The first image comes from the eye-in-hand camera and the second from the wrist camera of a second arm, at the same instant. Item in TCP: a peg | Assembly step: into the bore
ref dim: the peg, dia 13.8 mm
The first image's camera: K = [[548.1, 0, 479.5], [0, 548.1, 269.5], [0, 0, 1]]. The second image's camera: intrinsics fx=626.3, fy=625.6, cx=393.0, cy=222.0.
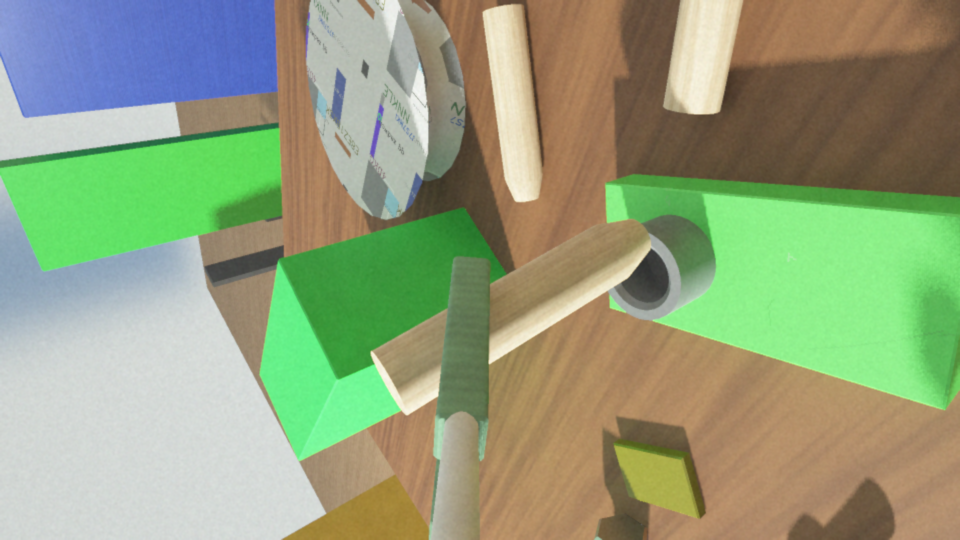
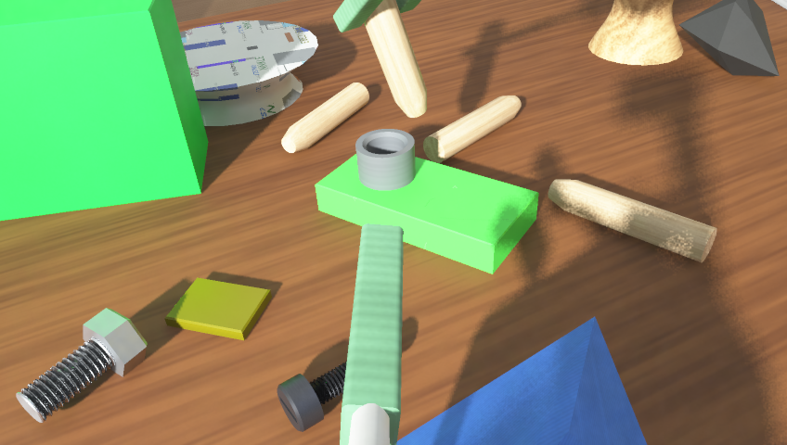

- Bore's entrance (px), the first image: (638, 275)
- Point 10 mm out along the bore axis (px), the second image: (383, 121)
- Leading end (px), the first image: (636, 236)
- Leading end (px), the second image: (416, 111)
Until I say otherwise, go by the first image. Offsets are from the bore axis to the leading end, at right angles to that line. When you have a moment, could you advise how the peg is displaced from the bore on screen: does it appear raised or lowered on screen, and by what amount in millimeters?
Raised, 8.8 mm
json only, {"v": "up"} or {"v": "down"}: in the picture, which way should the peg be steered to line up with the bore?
{"v": "down"}
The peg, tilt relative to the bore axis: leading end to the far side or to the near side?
Near side
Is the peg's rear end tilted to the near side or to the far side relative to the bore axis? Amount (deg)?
Far side, 16°
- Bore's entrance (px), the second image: (384, 142)
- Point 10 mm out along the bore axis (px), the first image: (613, 287)
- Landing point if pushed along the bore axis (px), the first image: (662, 225)
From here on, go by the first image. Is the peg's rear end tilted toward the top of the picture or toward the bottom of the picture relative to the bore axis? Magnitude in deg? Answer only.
Down, 7°
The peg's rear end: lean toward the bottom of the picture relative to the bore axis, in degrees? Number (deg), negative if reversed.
7
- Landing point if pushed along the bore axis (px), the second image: (417, 132)
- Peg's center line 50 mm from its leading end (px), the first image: (451, 346)
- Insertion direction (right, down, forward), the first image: [0.78, -0.29, 0.56]
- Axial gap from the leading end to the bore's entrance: 9.7 mm
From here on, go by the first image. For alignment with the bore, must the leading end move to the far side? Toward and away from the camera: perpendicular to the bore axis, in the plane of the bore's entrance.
Yes
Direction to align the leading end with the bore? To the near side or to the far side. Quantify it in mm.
Far side, 13.1 mm
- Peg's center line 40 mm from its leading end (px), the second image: (384, 24)
